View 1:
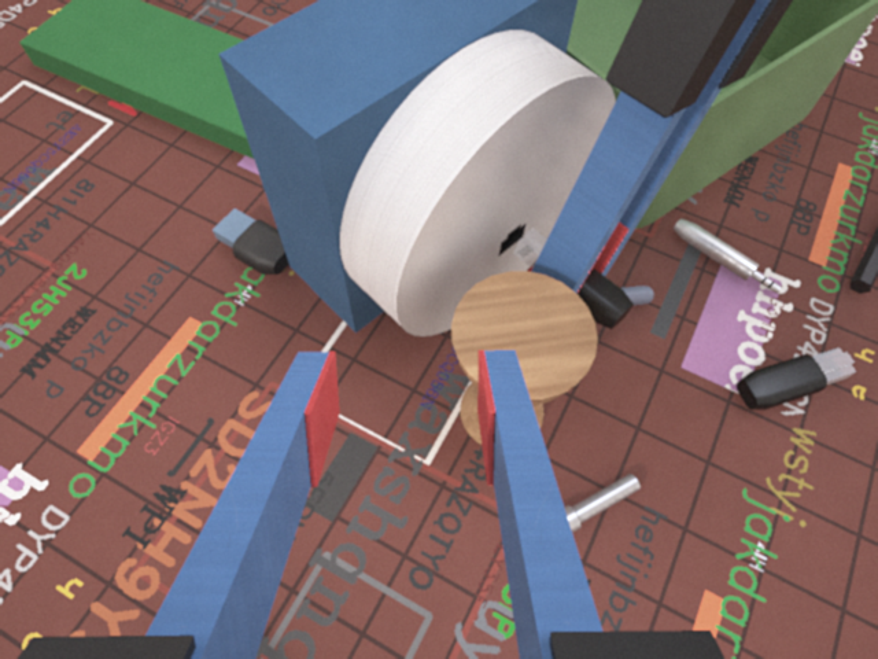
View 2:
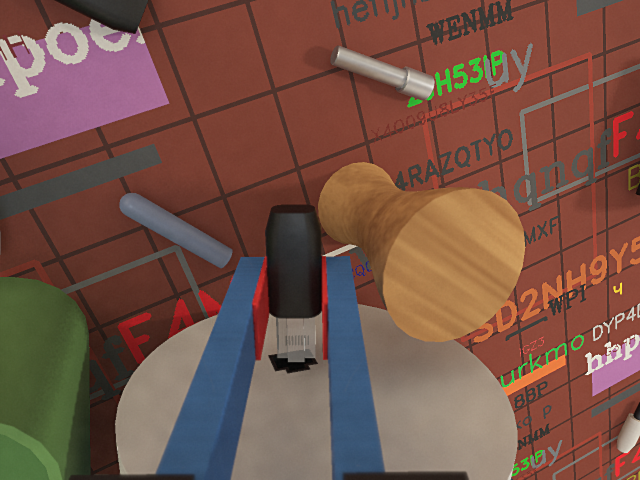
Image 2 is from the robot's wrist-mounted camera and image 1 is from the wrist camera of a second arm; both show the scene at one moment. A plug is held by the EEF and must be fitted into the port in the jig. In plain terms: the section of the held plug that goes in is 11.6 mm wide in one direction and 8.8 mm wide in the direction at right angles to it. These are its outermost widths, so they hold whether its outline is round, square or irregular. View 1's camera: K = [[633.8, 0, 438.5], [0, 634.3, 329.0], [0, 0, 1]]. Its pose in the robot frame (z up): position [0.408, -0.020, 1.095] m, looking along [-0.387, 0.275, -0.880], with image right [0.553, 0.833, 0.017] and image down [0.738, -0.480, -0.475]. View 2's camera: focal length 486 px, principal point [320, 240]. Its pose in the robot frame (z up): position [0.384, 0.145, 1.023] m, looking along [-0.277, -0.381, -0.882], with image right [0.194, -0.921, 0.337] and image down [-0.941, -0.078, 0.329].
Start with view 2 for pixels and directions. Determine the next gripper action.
Swing the plug's back end 2.6° right, pivoting on its tip. Roll it 19.5° counterclockwise, as seen from its back end. Shift the plug 1.3 mm left and 4.3 mm to the far side. Then slide it straight in.
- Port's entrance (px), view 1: [512, 239]
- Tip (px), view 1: [524, 241]
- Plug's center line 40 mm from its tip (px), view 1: [607, 305]
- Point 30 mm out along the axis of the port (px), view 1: [569, 287]
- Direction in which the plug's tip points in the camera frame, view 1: [-0.72, -0.62, 0.31]
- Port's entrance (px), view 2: [292, 359]
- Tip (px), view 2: [296, 352]
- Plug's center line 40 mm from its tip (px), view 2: [293, 231]
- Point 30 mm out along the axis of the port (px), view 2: [294, 275]
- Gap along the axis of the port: 5.5 mm
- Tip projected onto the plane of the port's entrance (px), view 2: [296, 367]
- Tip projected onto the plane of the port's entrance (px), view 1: [513, 232]
